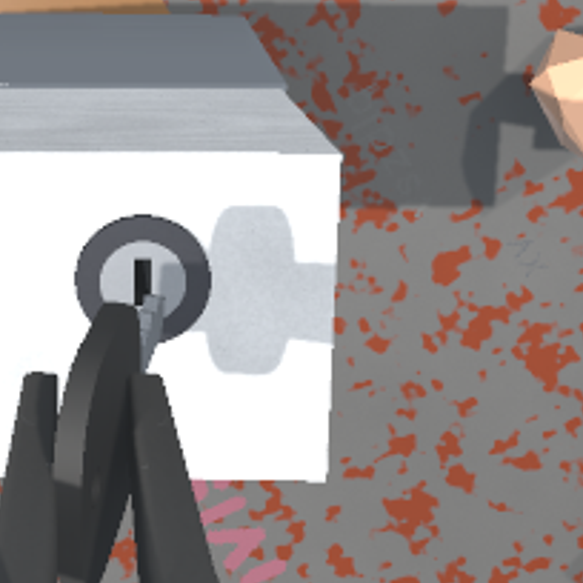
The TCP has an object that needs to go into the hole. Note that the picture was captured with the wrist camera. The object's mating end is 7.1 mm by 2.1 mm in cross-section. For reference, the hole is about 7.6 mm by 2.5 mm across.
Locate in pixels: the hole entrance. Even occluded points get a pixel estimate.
(142, 282)

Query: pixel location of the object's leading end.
(158, 302)

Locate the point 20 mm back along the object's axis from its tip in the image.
(126, 378)

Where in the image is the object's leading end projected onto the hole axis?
(144, 292)

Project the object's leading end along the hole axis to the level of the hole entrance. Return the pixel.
(156, 291)

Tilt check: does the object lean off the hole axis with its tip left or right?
Right

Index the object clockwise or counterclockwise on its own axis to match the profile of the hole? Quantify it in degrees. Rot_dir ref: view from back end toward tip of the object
0 degrees

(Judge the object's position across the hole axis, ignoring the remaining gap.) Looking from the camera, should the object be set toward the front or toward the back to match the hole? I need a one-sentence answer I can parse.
It should be set toward the front.

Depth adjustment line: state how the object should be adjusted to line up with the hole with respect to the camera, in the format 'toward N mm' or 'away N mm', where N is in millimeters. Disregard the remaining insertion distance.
toward 2 mm
